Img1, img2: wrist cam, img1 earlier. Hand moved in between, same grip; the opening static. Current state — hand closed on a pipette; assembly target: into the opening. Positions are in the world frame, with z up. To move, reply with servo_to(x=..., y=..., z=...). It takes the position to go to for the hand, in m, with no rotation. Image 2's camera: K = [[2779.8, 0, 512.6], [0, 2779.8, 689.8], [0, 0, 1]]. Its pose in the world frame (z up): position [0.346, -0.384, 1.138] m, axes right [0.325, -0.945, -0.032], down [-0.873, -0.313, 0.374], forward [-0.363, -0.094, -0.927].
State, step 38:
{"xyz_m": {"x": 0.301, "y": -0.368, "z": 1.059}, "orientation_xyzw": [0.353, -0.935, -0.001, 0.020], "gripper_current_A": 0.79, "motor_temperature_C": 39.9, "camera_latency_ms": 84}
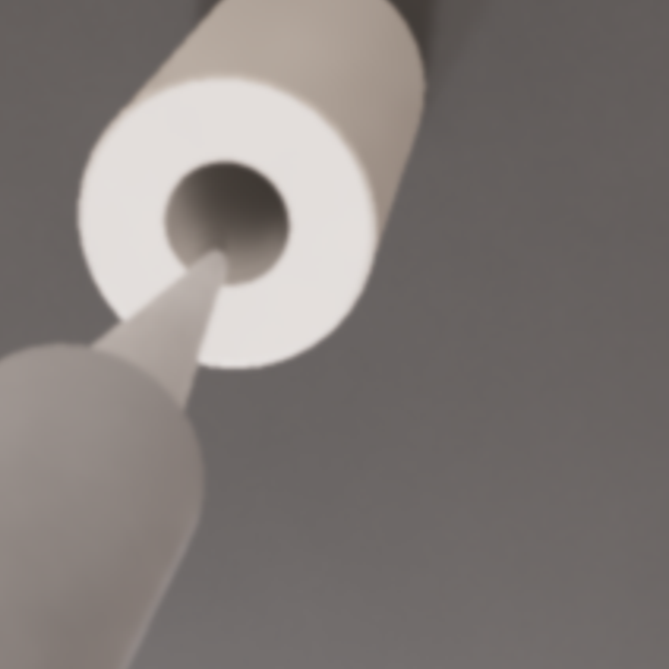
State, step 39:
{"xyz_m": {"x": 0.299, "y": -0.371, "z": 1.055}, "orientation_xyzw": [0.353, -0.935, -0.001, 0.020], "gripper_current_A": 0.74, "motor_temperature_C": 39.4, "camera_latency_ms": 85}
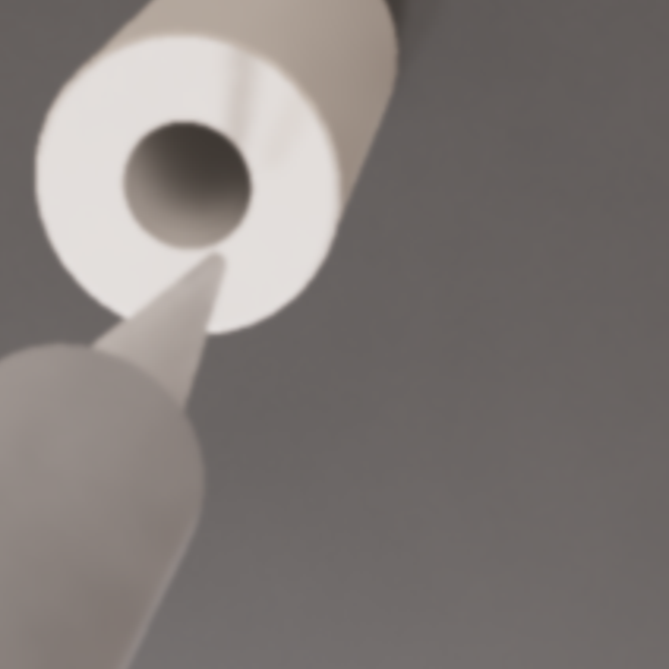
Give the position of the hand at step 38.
{"x": 0.301, "y": -0.368, "z": 1.059}
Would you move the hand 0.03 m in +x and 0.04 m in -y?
servo_to(x=0.329, y=-0.411, z=1.055)
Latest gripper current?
0.74 A
